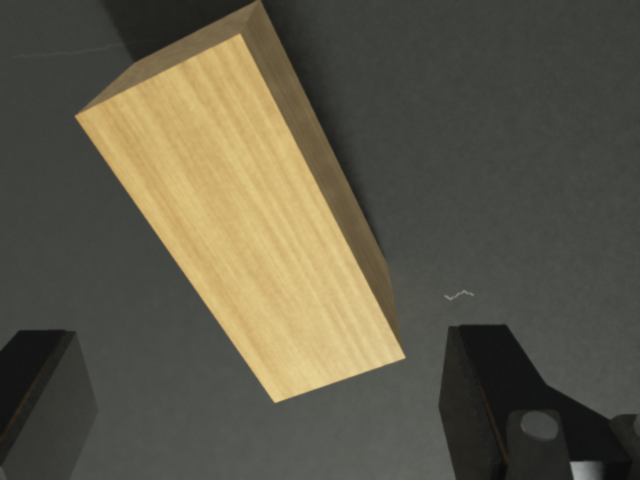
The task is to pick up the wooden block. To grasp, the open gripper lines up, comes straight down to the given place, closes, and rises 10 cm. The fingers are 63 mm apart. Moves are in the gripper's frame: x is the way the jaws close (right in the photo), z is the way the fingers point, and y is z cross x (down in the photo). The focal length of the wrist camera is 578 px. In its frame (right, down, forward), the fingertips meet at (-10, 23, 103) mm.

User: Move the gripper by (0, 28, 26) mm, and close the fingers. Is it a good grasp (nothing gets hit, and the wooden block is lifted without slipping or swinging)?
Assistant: No.

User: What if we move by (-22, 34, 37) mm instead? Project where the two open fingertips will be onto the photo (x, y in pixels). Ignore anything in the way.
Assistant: (81, 372) and (320, 369)

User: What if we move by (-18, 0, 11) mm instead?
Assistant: (17, 332) and (341, 328)
